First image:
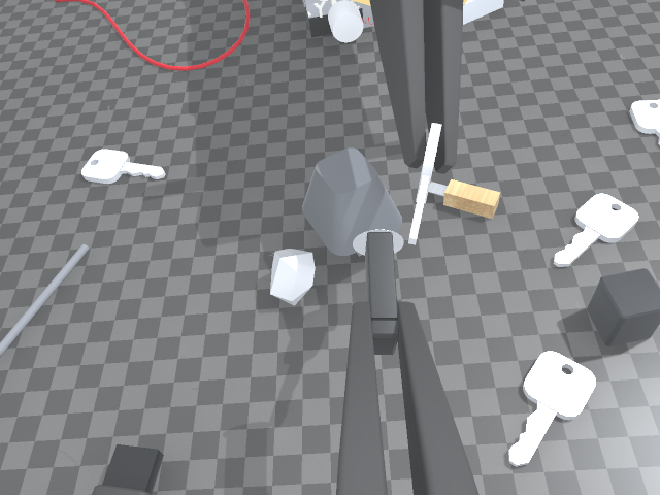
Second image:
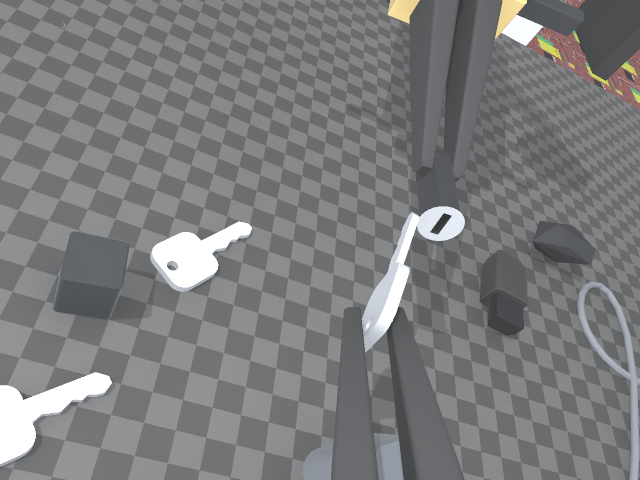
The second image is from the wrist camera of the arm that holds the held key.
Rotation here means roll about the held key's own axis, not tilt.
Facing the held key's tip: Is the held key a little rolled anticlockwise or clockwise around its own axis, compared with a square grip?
Anticlockwise
